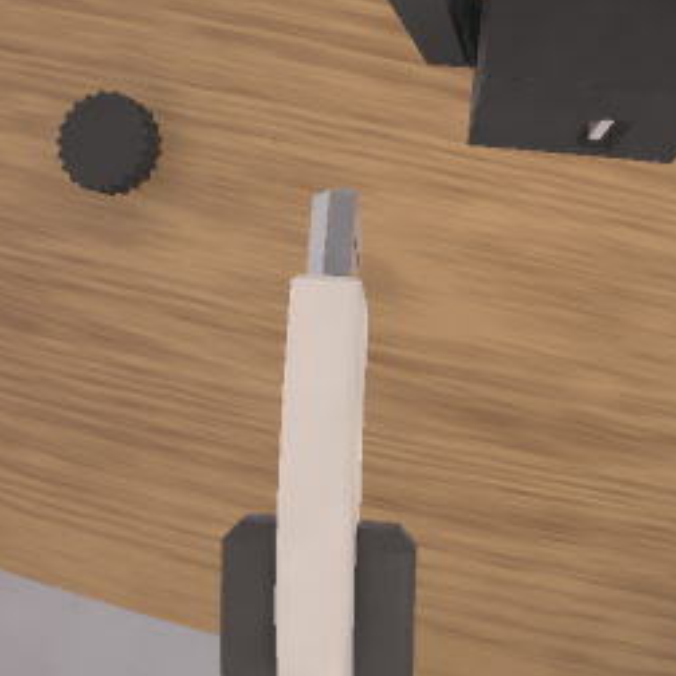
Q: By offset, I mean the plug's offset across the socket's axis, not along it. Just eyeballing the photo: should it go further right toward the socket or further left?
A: It should go further right.

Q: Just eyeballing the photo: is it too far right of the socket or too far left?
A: It's too far left.

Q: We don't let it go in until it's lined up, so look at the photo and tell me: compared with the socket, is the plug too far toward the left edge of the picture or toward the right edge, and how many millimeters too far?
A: Toward the left edge, 28 mm

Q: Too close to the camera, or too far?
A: Too close.

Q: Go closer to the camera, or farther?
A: Farther.

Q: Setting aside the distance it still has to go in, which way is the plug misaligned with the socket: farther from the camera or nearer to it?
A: Nearer

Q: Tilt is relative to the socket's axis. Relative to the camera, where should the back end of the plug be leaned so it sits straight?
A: Away from the camera
